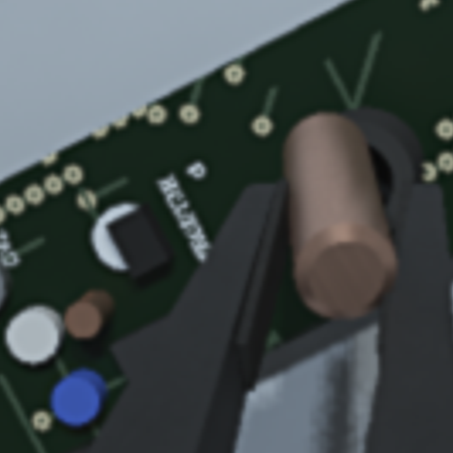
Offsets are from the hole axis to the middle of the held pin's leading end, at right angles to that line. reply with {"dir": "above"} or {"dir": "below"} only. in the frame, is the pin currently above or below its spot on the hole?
{"dir": "above"}
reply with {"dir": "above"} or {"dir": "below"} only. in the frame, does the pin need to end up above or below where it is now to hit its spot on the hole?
{"dir": "below"}
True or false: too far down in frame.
False
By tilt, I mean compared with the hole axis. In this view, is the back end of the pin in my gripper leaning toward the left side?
No
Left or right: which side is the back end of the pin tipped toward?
Right
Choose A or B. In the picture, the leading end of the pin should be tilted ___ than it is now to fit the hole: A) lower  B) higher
A
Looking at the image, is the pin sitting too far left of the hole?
Yes
